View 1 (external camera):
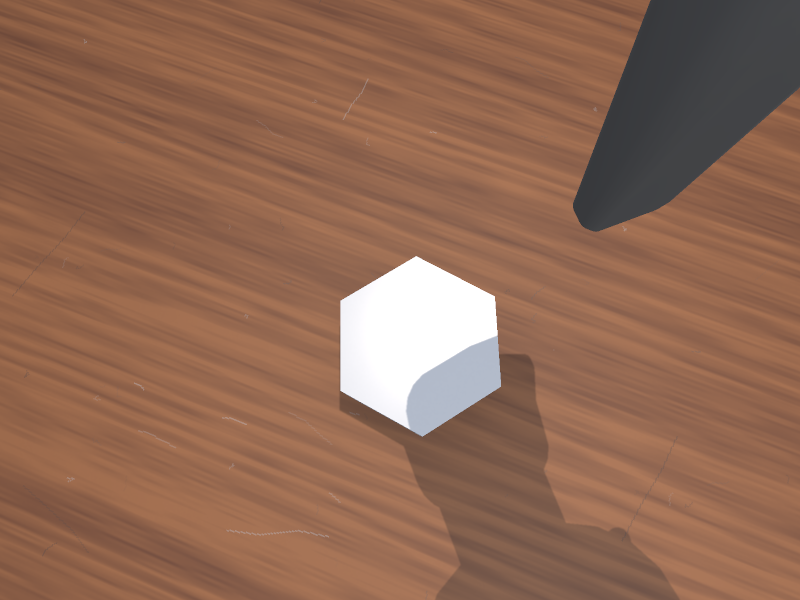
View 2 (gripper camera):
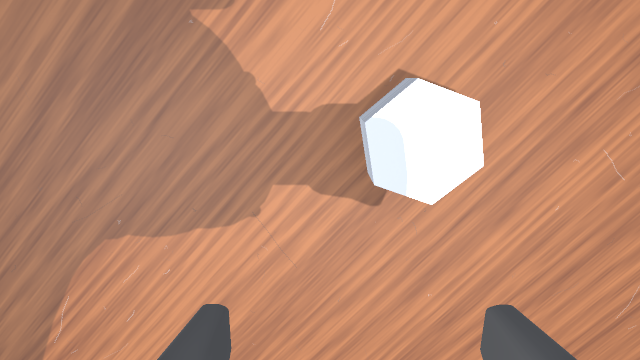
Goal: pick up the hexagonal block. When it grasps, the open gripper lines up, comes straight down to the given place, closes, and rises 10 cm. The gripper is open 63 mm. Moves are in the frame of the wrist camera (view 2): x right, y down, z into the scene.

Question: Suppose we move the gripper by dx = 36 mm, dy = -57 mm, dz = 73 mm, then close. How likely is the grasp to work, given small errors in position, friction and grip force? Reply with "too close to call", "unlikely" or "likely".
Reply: likely

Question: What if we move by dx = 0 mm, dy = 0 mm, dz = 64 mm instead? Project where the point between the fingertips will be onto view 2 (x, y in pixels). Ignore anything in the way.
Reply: [341, 268]

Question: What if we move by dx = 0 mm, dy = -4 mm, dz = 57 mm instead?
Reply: [342, 262]

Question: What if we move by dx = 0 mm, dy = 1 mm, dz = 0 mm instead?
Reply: [356, 332]

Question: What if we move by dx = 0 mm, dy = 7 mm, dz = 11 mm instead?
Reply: [352, 338]

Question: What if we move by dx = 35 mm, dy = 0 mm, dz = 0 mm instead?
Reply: [496, 330]

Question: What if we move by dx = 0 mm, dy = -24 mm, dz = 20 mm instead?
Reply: [350, 223]

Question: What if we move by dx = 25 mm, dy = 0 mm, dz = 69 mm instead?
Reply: [397, 265]
